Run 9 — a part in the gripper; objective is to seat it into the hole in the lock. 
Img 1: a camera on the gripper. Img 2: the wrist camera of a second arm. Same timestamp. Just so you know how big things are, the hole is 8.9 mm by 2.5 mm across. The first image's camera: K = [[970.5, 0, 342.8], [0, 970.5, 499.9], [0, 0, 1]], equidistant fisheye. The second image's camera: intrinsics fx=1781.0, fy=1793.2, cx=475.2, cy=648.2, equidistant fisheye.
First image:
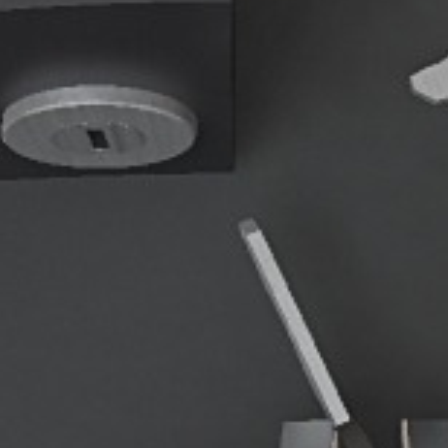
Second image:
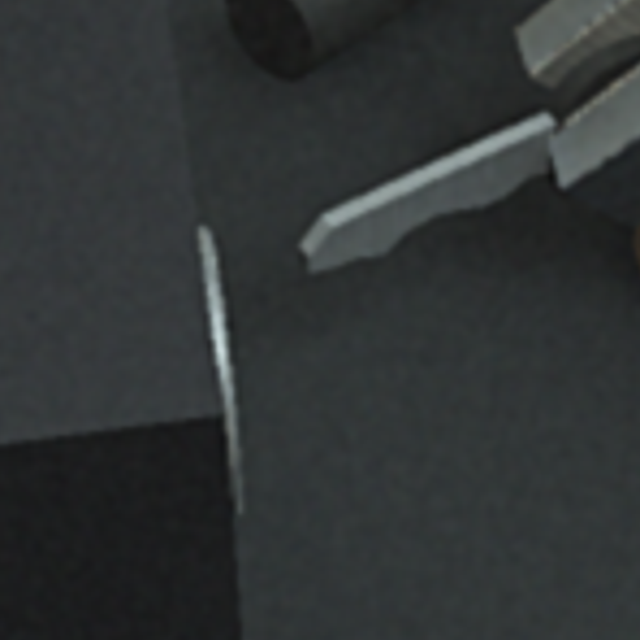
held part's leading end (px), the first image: (245, 223)
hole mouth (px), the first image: (98, 139)
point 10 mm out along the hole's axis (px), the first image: (95, 203)
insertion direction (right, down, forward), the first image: [-0.01, -1.00, -0.03]
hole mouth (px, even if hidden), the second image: (223, 370)
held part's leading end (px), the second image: (304, 259)
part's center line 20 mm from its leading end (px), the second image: (450, 189)
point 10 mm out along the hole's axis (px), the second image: (322, 358)
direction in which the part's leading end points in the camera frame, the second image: [-0.81, 0.48, -0.34]
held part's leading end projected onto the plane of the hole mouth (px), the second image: (203, 271)
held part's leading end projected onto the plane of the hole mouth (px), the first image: (245, 153)
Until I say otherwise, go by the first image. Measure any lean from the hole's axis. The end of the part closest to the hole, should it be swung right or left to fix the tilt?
It should be swung right.
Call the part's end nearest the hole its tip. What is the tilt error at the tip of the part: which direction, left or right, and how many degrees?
Left, 24°
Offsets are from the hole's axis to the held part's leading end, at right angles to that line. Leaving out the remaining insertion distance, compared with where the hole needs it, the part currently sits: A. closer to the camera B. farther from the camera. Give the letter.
B
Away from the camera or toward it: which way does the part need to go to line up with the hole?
toward
